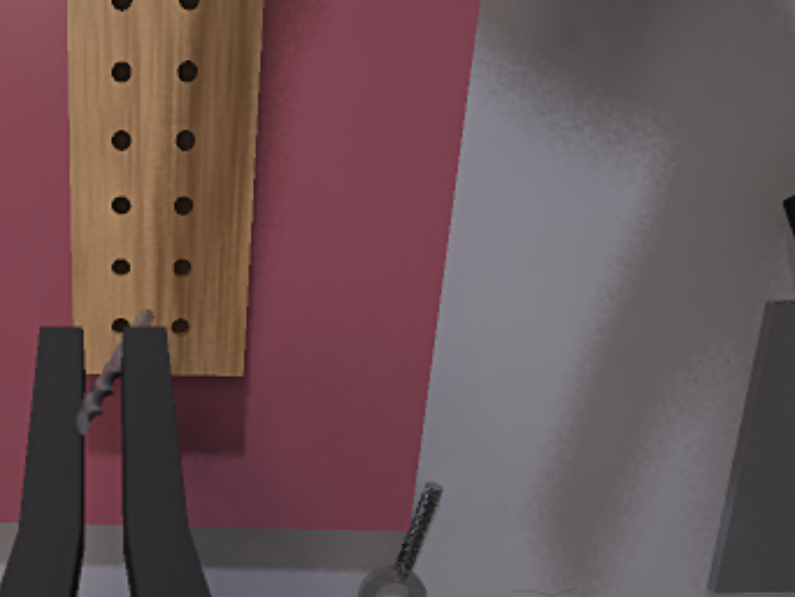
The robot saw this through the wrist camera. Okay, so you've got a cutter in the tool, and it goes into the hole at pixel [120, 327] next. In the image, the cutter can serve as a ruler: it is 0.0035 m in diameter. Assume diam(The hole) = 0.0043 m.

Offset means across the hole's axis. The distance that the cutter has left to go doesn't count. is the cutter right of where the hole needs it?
yes

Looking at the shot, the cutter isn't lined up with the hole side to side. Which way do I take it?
Left

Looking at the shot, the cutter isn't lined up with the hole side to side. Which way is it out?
Right

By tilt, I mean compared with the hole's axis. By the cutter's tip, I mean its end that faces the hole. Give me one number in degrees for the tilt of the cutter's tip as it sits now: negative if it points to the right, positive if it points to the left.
-7.6°

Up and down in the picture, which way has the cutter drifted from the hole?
Up
